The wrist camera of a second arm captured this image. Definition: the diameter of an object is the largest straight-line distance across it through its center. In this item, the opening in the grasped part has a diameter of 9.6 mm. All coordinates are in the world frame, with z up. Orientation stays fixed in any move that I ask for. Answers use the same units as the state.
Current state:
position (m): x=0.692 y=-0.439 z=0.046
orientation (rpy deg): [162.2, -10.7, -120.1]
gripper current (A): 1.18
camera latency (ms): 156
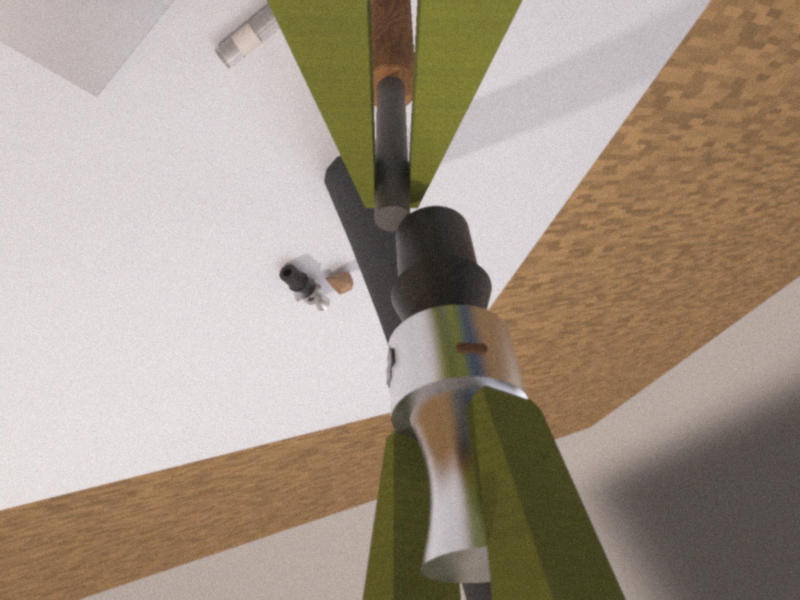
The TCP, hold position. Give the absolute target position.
x=0.692 y=-0.439 z=0.046
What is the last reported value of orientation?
[162.2, -10.7, -120.1]
